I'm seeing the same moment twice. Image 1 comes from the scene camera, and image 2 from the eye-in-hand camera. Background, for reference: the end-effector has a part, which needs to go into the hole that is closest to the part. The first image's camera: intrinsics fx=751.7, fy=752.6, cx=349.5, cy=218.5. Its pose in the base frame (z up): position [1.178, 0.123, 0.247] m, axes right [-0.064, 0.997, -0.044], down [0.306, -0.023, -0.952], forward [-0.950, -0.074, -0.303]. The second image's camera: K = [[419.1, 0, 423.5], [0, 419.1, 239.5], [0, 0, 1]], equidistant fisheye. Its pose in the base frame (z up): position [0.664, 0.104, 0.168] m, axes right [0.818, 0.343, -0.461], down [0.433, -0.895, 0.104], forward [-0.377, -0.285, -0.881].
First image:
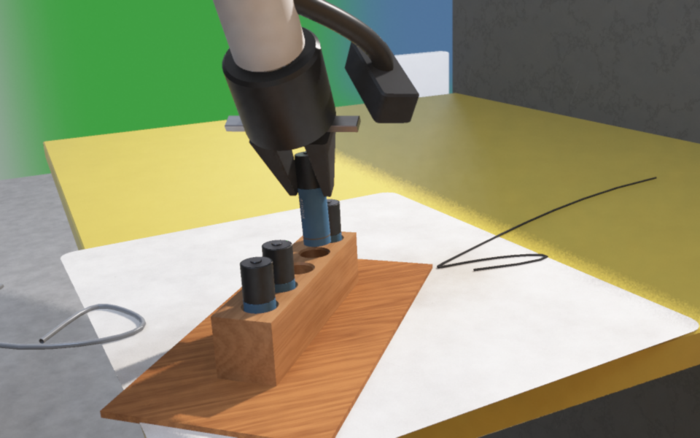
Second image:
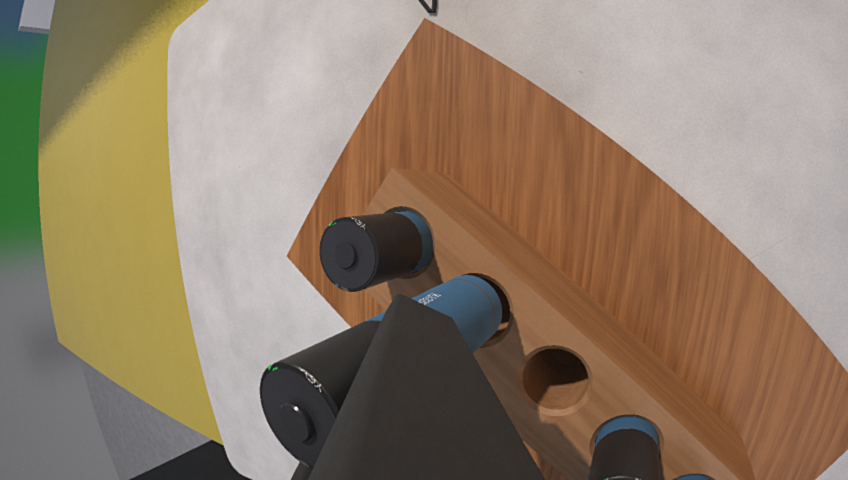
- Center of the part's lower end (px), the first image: x=317, y=242
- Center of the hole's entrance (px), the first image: x=314, y=252
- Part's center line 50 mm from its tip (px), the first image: x=310, y=179
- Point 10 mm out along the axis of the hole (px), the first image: x=313, y=240
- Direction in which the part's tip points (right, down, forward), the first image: [0.09, 0.96, 0.28]
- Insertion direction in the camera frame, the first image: [0.04, 0.95, 0.30]
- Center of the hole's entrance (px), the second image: x=476, y=311
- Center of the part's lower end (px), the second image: x=469, y=309
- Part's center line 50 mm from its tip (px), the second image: x=368, y=376
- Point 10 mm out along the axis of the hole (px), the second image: x=464, y=319
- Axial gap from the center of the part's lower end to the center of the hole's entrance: 7.6 mm
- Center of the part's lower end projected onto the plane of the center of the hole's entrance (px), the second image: x=478, y=303
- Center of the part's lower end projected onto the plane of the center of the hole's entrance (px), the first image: x=317, y=252
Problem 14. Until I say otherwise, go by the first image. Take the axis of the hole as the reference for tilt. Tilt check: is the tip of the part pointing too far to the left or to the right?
right
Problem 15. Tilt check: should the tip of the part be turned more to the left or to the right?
left
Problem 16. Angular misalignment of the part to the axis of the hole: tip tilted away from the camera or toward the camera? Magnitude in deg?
Toward, 1°
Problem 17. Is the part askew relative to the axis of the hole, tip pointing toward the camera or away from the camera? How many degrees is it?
Toward, 1°
